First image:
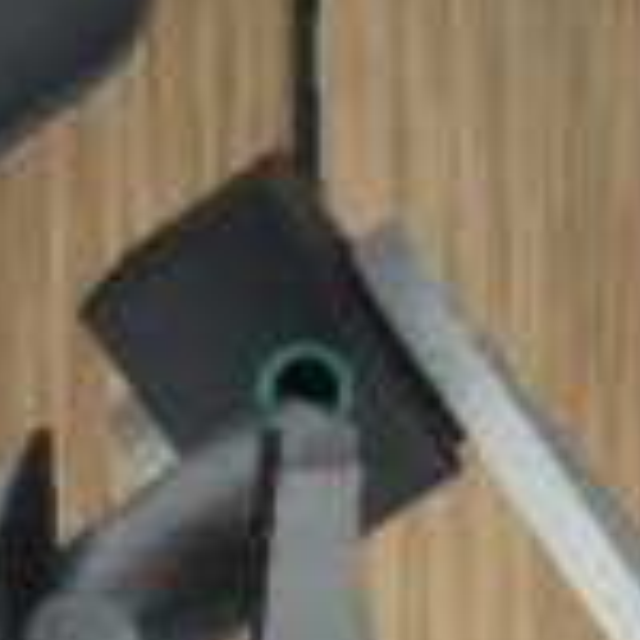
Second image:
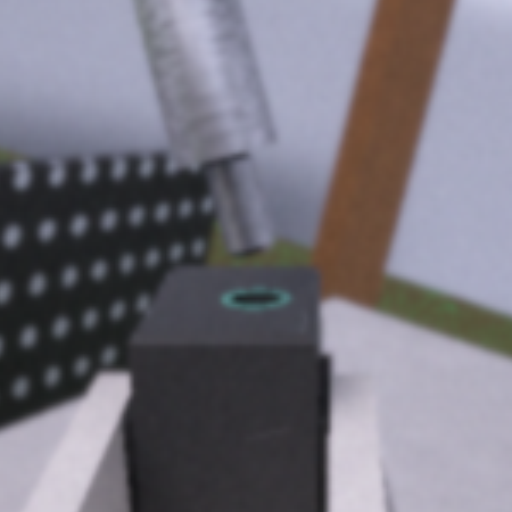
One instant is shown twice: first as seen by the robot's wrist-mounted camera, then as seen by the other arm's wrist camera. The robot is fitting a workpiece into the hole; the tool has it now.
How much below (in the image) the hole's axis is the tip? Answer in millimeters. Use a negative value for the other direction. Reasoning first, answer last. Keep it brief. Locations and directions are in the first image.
Tip at (328, 437), hole at (306, 390)
Gap along the axis ≈ 6.1 mm
Pushed straight in, it lands at (328, 421)
Its miss has a component of 31.3 px down in the image
Scale that way ≈ 11.65 px/mm
Offset = 31.3 / 11.65 = 2.7 mm
Answer: 2.7
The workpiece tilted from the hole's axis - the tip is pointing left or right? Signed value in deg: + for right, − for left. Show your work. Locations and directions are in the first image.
Tip at (328, 437)
30 mm back along its center line: (203, 546)
If it were straight, that would be at (323, 535)
The difference has a component of 121.1 px left
At about 14.79 px/mm, that's 121.1 / 14.79 = 8.2 mm
Its tail end leans asin(8.2 / 30) = 16° that way, so its tip points right
Answer: 16
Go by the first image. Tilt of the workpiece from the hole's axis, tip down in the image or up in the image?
Up
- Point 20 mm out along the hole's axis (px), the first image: (300, 443)
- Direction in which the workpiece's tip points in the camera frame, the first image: [0.26, -0.22, 0.94]
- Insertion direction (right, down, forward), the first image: [-0.02, -0.19, 0.98]
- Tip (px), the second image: (253, 253)
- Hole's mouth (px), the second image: (256, 298)
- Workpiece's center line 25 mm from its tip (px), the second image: (195, 32)
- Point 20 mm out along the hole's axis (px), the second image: (252, 123)
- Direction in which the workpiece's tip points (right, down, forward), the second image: [0.25, 0.95, 0.18]
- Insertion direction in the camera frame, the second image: [0.00, 0.95, 0.31]
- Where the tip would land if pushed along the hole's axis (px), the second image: (254, 306)
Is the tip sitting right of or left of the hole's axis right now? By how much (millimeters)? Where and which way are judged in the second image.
Left, 0.2 mm
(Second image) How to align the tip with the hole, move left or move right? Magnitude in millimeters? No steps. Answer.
Right, 0.2 mm
